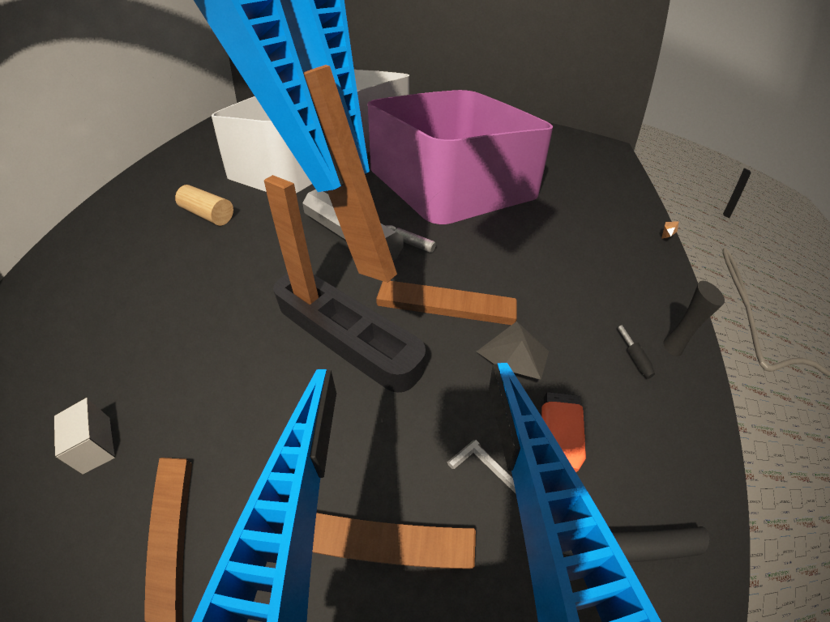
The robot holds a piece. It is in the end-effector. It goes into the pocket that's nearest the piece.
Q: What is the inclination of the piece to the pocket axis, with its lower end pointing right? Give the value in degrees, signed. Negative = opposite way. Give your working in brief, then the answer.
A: Lower end at (378, 275)
50 mm back along its center line: (340, 170)
If it were straight, that would be at (371, 171)
The difference has a component of 31.1 px left
At about 2.73 px/mm, that's 31.1 / 2.73 = 11.4 mm
Its top leans asin(11.4 / 50) = 13° that way, so its lower end points right
=> 13

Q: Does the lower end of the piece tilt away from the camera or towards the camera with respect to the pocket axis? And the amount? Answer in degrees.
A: Towards, 8°

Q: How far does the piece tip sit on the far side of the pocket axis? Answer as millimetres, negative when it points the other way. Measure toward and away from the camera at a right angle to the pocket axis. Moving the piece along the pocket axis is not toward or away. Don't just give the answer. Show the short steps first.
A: Lower end at (378, 275), pocket at (381, 340)
Gap along the axis ≈ 47.2 mm
Pushed straight in, it lands at (383, 341)
Its miss has a component of 1.3 px towards the camera
Scale that way ≈ 1.47 px/mm
Offset = 1.3 / 1.47 = 0.9 mm
=> -0.9

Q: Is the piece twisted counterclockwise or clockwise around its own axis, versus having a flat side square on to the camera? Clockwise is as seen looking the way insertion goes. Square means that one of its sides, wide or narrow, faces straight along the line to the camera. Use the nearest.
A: Counterclockwise

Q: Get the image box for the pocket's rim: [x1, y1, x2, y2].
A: [356, 322, 407, 359]

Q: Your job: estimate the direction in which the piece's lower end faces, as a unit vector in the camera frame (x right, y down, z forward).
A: [0.23, 0.74, 0.64]

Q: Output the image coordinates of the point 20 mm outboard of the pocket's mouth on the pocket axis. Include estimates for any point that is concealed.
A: (379, 315)
